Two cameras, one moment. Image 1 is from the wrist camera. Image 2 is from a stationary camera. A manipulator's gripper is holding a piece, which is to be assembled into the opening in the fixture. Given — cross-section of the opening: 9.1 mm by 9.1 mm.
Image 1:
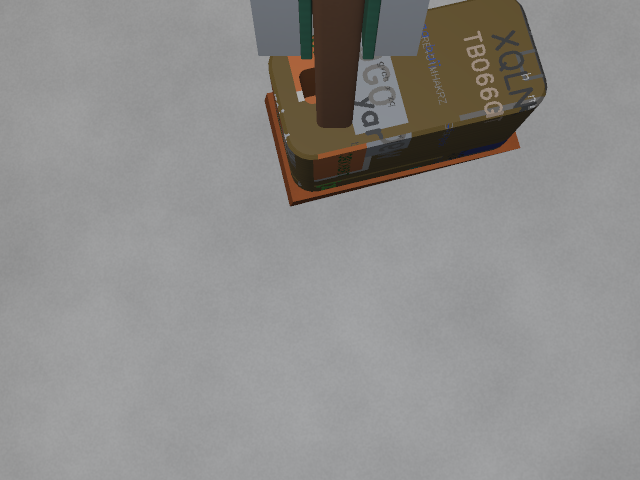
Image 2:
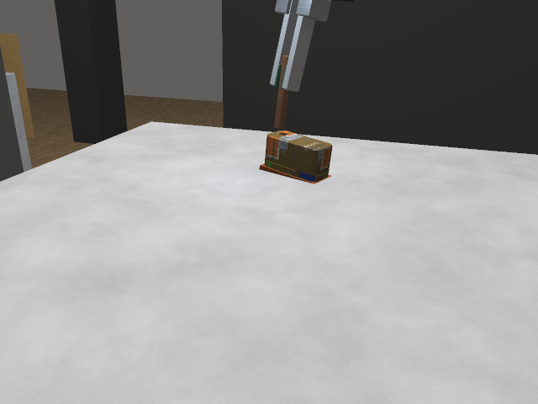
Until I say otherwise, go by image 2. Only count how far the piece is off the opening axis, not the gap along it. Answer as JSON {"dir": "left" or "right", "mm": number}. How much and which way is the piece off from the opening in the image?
{"dir": "left", "mm": 5.4}
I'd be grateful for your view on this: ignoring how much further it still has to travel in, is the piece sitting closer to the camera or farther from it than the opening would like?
closer
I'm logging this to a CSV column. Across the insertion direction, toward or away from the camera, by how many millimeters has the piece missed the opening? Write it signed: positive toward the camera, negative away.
9.2
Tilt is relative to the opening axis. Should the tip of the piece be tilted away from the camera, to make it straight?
Yes
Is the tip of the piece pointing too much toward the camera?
Yes
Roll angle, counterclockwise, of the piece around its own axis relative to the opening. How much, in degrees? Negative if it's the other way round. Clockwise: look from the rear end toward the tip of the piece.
-14
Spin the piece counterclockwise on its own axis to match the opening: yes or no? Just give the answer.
yes
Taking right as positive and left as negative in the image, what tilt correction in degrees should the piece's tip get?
2°
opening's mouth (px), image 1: (319, 84)
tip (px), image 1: (334, 110)
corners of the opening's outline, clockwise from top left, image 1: (297, 71), (333, 63), (342, 97), (305, 105)
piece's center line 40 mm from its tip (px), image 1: (337, 17)
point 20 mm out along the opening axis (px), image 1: (319, 47)
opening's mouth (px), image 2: (283, 133)
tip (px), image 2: (279, 127)
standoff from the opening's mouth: 0.88 cm
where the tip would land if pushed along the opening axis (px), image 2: (278, 135)
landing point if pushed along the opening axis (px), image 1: (333, 123)
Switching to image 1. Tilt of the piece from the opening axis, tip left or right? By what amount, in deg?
right, 1 degree
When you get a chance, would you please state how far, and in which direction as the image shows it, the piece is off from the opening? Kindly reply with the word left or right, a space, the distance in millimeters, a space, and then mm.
right 3.7 mm
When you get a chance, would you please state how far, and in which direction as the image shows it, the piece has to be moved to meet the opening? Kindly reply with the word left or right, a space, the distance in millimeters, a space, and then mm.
left 3.7 mm
